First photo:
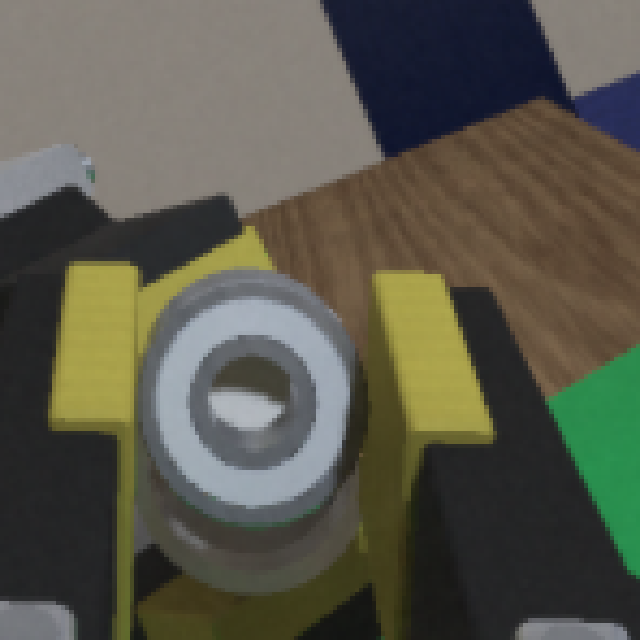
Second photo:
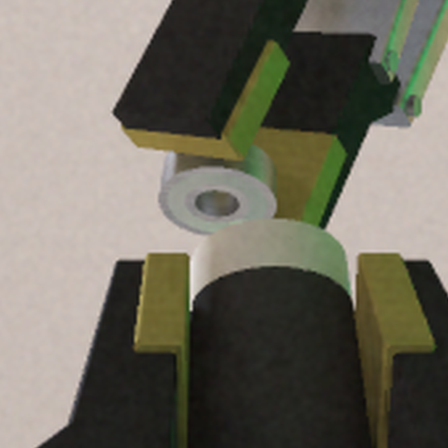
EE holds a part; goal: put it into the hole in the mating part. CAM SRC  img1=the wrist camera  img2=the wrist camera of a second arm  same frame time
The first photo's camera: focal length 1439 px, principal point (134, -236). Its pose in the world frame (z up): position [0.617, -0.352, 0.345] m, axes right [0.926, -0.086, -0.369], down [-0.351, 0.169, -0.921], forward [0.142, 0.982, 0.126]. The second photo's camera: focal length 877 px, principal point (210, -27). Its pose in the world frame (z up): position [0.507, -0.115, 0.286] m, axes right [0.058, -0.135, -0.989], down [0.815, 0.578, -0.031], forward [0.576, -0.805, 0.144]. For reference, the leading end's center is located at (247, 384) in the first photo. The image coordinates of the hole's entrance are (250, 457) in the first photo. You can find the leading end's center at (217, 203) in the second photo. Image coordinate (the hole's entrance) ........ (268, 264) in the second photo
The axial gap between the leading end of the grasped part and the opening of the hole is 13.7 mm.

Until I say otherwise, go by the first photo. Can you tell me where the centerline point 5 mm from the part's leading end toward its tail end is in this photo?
(251, 397)
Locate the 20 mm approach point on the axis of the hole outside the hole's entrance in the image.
(261, 503)
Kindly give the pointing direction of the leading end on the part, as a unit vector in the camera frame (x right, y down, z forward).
[0.01, 0.19, 0.98]
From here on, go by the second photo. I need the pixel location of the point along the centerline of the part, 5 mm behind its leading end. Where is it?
(218, 179)
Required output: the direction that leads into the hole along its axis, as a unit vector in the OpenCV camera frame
[0.00, 0.64, -0.77]
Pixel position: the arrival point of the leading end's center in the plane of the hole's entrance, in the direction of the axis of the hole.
(217, 275)
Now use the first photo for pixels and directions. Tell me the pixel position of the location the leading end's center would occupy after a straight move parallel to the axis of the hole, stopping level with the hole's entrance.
(241, 363)
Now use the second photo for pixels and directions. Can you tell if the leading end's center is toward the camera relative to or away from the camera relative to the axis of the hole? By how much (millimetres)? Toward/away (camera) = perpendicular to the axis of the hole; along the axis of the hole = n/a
3 mm away
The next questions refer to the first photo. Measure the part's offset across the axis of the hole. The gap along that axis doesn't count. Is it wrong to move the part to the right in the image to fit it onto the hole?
No
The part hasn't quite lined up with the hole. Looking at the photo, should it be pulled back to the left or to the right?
It should be pulled back to the right.
